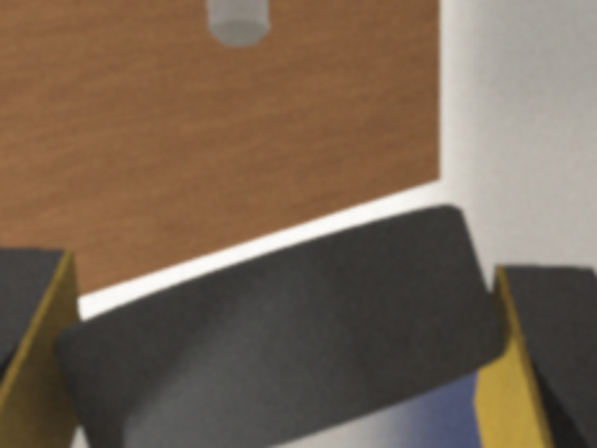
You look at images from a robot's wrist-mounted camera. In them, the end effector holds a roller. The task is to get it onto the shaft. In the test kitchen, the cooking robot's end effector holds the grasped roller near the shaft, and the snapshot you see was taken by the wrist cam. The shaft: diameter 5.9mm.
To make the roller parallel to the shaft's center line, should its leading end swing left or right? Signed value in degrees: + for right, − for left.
17

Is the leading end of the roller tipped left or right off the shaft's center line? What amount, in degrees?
Left, 17 degrees

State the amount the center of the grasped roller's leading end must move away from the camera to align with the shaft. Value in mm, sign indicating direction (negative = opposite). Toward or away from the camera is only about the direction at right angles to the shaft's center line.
-0.2
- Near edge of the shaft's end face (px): (238, 35)
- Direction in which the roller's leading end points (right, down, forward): [-0.32, -0.95, -0.05]
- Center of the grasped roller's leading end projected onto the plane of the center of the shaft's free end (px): (250, 41)
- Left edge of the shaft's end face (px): (220, 41)
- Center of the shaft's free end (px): (238, 41)
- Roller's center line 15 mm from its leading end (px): (305, 414)
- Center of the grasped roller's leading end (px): (258, 272)
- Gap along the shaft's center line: 22.6 mm
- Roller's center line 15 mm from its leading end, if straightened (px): (262, 422)
